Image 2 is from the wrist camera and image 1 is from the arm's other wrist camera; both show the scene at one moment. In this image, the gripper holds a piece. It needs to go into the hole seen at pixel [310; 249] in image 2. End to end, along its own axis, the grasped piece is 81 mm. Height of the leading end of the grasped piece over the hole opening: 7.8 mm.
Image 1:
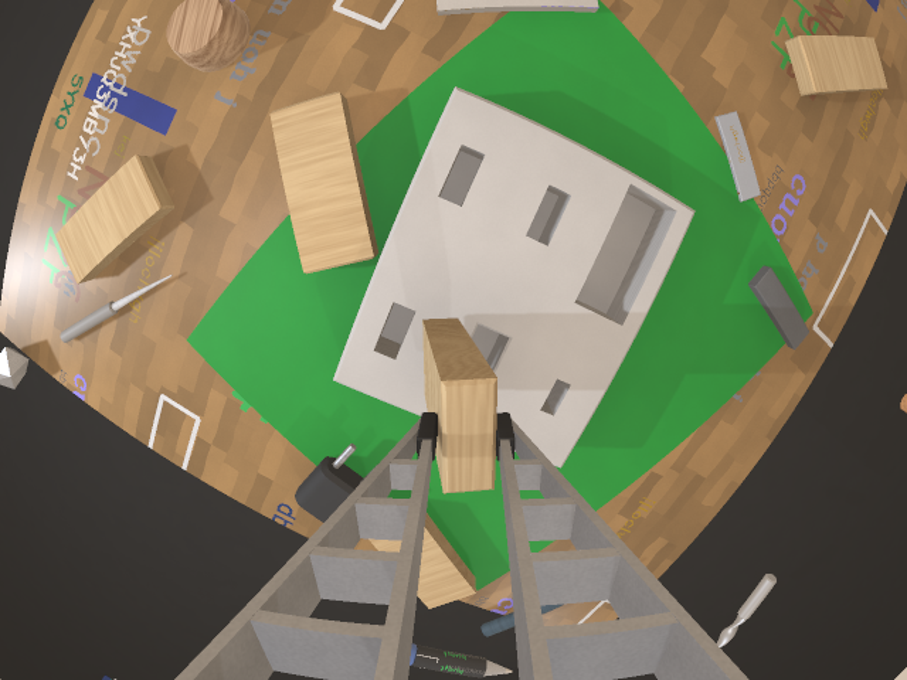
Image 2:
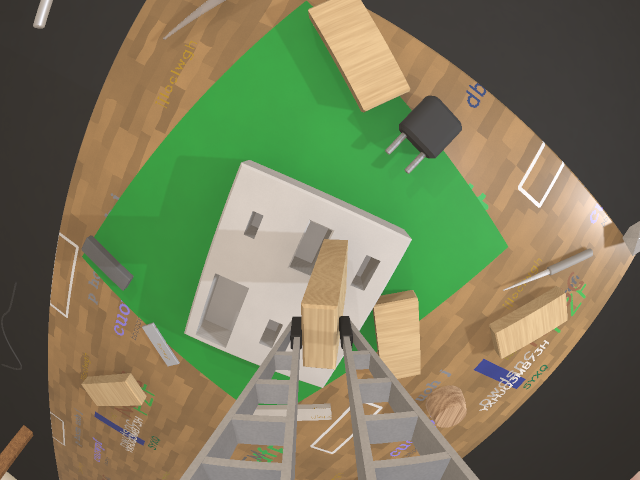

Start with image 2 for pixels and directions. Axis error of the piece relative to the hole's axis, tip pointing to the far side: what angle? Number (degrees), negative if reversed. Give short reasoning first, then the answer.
If it were straight, the piece would be seen about 22° from end-on
It's seen about 25° from end-on
Its rear end leans 25 - 22 = 3° to the far side, so its tip points to the near side
So: -3

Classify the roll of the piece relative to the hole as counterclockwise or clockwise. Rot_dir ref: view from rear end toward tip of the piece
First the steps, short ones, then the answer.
Across its tip, its midline runs from (325, 263) to (345, 264)
Matched to the hole, that would run from (326, 260) to (344, 268)
So it's rolled about 24° counterclockwise
So: Counterclockwise

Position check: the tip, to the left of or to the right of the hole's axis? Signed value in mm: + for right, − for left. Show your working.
Tip at (335, 264), hole at (310, 249)
Gap along the axis ≈ 7.8 mm
Pushed straight in, it lands at (335, 259)
Its miss has a component of 25.1 px right
Scale that way ≈ 1.49 px/mm
Offset = 25.1 / 1.49 = 16.8 mm
So: 16.8

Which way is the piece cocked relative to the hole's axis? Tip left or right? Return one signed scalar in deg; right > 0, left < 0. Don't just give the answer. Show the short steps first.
Tip at (335, 264)
50 mm back along its center line: (327, 303)
If it were straight, that would be at (338, 301)
The difference has a component of 11.5 px left
At about 1.95 px/mm, that's 11.5 / 1.95 = 5.9 mm
Its rear end leans asin(5.9 / 50) = 7° that way, so its tip points right
So: 7

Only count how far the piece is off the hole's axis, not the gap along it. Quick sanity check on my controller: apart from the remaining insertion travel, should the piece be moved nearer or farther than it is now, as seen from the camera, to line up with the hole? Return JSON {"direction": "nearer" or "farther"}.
{"direction": "nearer"}

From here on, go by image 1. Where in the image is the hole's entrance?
(477, 365)

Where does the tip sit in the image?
(440, 357)

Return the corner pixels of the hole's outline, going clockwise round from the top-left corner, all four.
(478, 325), (509, 338), (477, 404), (446, 392)

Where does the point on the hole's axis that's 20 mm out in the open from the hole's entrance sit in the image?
(480, 382)

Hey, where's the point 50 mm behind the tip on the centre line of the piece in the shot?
(455, 399)

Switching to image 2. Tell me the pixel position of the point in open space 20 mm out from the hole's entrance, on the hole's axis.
(309, 260)

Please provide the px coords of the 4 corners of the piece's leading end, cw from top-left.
(326, 240), (346, 241), (344, 286), (325, 285)

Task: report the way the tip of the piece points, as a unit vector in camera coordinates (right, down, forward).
[0.13, -0.34, 0.93]

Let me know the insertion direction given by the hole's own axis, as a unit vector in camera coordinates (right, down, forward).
[0.01, -0.31, 0.95]

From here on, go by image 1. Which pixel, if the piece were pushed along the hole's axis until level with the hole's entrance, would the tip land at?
(441, 351)
